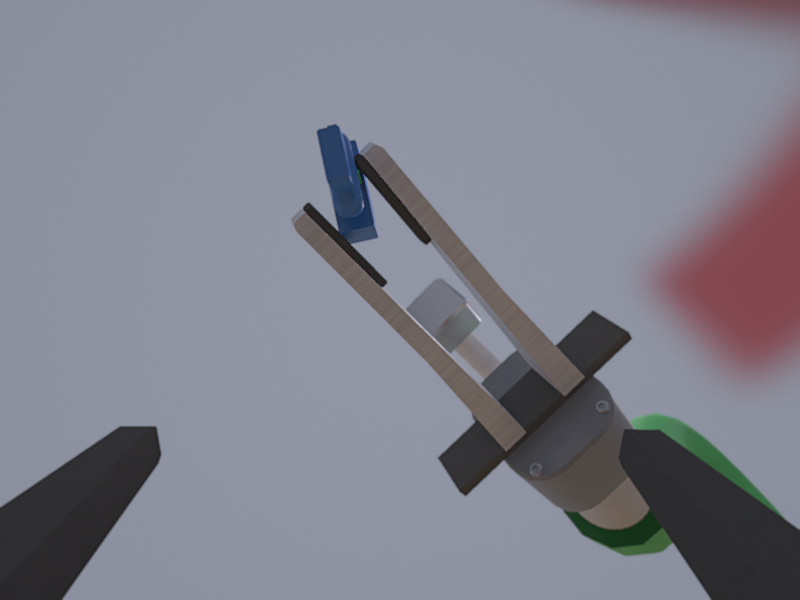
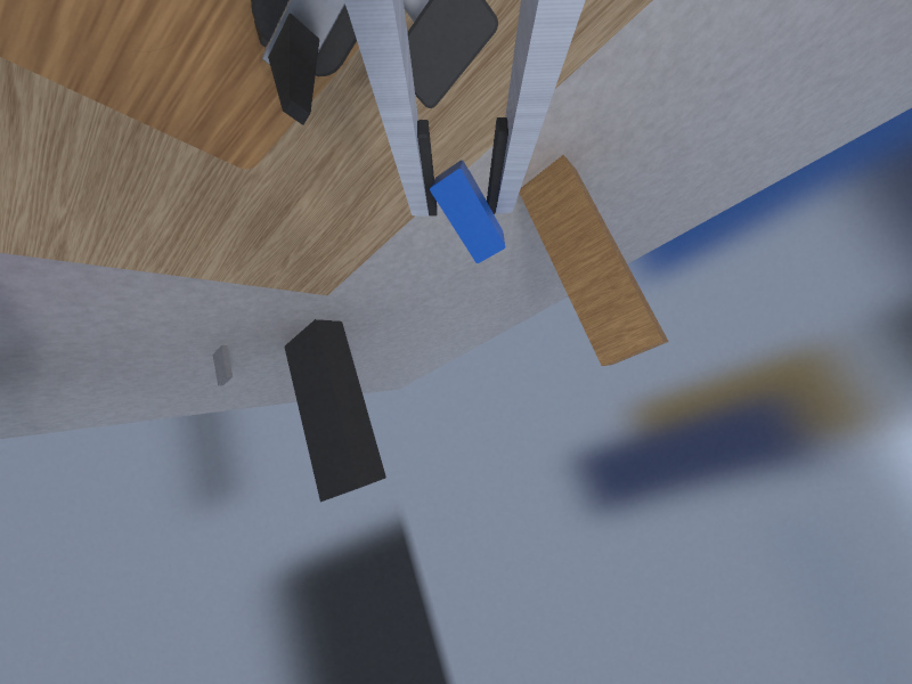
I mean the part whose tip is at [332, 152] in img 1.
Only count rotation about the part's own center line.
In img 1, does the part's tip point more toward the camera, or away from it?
toward

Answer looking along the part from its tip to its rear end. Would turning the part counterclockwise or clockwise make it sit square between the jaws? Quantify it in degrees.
counterclockwise, 31°

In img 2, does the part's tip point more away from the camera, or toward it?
away
